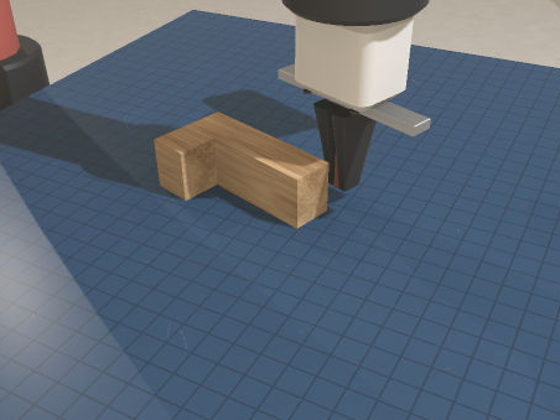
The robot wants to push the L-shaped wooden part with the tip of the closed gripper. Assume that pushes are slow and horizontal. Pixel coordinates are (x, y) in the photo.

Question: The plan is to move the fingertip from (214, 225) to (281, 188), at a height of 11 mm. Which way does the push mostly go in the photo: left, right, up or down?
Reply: right

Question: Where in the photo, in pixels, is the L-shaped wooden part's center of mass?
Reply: (240, 165)

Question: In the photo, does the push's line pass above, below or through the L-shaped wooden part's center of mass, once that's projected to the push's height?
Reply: Below it

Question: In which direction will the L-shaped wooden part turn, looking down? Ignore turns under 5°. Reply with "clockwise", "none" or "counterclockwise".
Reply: counterclockwise
